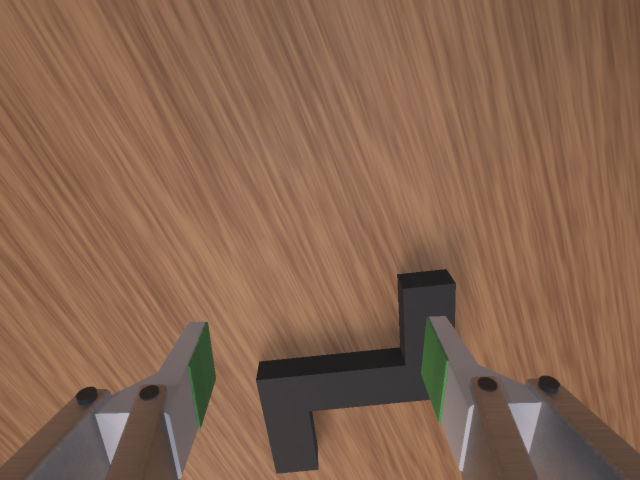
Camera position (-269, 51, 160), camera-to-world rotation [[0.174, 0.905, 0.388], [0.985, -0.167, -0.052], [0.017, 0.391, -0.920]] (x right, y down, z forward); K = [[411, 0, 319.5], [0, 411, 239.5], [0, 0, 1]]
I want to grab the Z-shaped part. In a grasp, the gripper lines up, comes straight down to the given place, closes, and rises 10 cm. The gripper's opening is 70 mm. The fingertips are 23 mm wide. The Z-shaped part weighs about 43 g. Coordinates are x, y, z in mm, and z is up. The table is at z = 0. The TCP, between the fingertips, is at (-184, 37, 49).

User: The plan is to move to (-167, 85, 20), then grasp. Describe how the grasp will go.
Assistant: The fingers miss it, and close on air.
